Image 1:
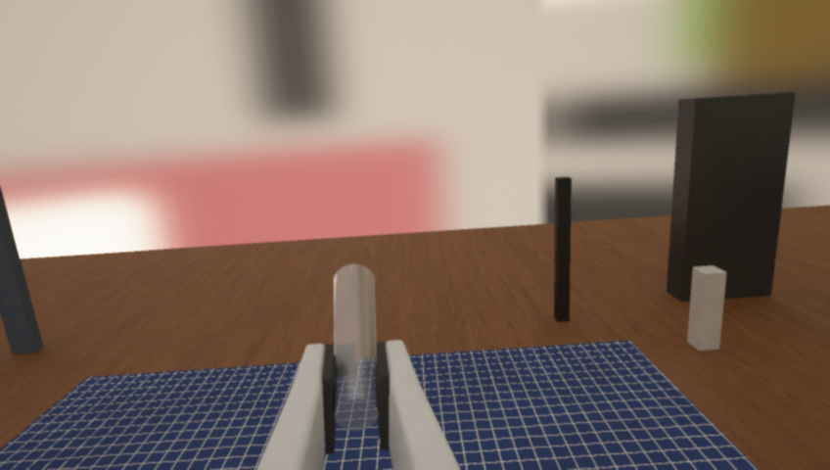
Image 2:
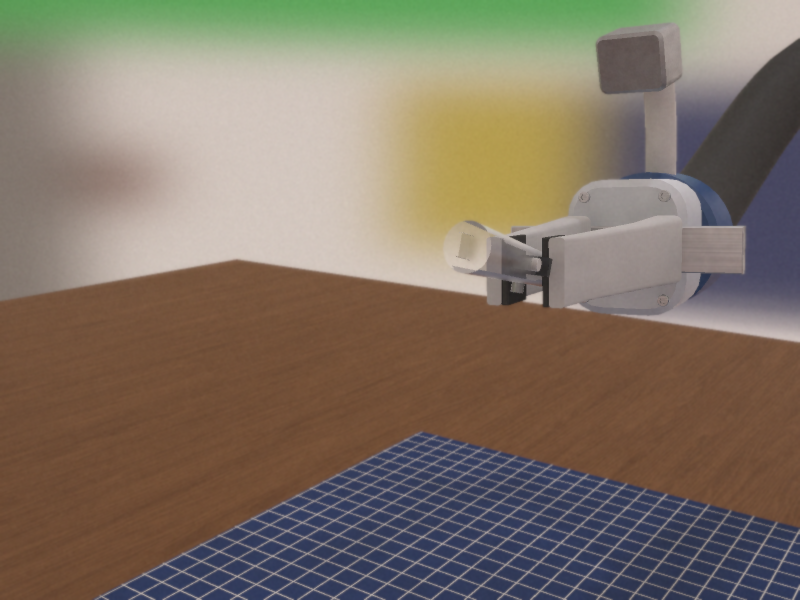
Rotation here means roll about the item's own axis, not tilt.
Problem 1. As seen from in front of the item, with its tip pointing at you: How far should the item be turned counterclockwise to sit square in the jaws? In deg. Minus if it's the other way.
6
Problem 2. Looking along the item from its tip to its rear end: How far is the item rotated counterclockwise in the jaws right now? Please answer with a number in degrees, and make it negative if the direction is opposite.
-6
